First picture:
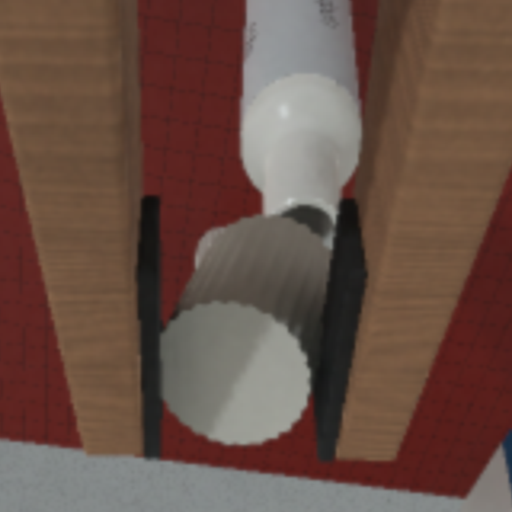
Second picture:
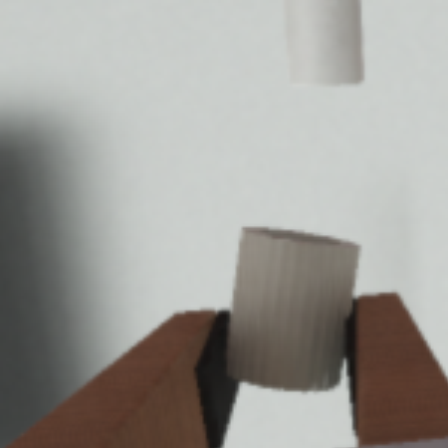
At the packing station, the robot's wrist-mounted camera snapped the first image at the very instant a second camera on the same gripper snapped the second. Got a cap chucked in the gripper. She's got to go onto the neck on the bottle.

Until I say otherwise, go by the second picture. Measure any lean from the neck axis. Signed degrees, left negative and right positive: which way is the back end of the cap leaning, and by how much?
-12°
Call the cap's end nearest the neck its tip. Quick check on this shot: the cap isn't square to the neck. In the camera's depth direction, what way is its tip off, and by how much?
Away from the camera, 7°
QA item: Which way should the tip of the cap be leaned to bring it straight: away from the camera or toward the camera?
The tip should be leaned 7° toward the camera.
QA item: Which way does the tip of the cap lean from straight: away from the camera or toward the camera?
The tip leans 7° away from the camera.
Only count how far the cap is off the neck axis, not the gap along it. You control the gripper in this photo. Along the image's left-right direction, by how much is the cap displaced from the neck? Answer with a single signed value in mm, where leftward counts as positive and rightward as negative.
+5 mm
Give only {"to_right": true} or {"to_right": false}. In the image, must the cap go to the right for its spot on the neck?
{"to_right": true}
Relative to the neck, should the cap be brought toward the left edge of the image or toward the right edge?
It should be brought toward the right edge.
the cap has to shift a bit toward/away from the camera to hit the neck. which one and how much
away, 6 mm
